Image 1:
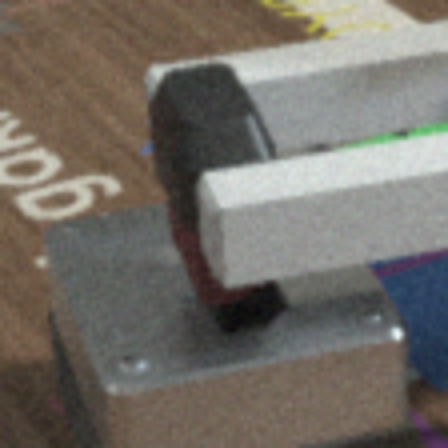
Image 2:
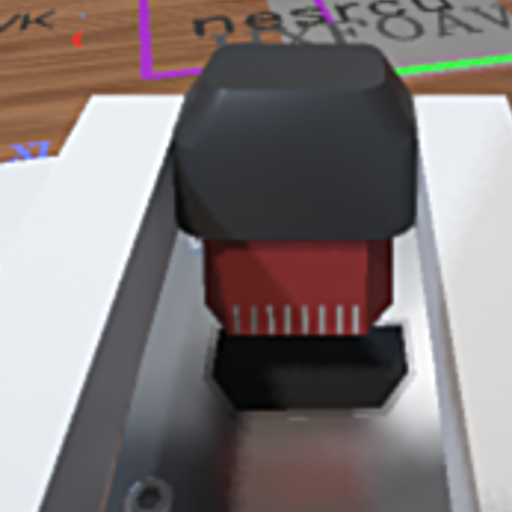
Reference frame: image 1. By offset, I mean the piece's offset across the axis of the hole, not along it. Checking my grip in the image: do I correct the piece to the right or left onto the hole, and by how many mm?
Right, 3.0 mm
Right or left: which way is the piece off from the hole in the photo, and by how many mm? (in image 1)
Left, 3.0 mm
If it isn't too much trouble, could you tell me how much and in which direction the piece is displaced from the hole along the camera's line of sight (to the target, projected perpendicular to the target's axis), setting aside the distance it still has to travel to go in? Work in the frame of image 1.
2.1 mm toward the camera
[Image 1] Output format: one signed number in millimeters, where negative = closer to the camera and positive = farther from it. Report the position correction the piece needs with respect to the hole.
2.1
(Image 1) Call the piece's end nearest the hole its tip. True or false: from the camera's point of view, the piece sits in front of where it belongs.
True
